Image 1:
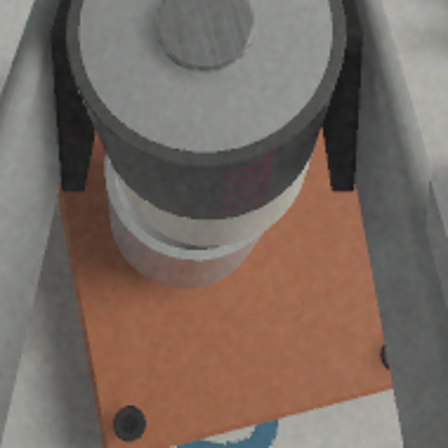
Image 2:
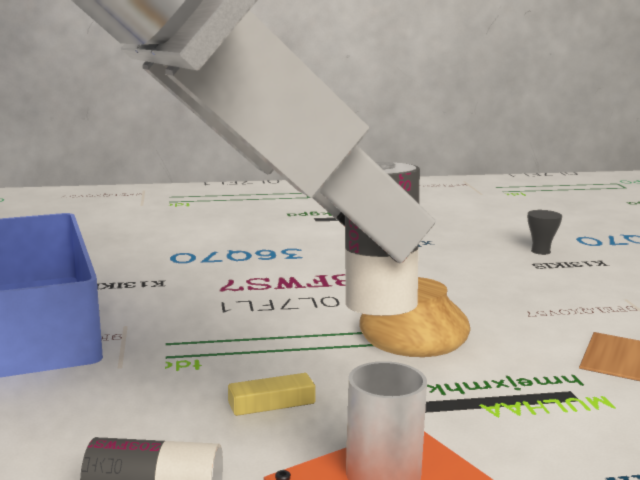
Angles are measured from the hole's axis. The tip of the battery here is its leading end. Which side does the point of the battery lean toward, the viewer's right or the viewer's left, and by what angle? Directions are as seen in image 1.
The viewer's right, 4°
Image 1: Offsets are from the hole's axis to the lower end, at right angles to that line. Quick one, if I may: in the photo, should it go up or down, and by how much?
Up, 4 mm
